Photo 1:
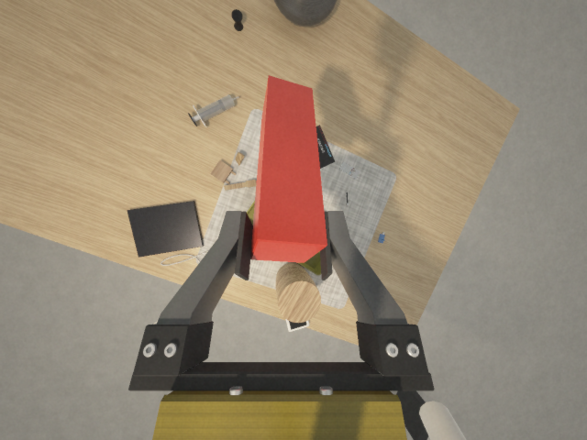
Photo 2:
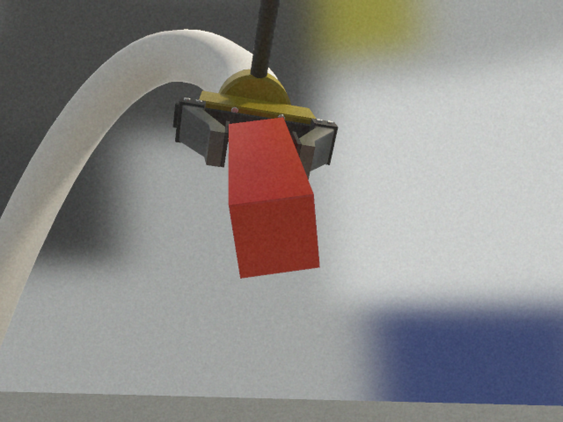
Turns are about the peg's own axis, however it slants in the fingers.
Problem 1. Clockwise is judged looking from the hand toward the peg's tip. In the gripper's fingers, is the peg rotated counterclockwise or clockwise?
clockwise

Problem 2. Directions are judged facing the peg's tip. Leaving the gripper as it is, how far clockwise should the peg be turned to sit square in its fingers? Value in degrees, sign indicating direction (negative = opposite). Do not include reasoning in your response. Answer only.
16

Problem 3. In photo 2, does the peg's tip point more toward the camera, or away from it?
toward

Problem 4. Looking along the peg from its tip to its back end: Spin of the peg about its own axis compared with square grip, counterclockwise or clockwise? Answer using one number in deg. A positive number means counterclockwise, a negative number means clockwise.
16

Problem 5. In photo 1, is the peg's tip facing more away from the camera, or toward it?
away
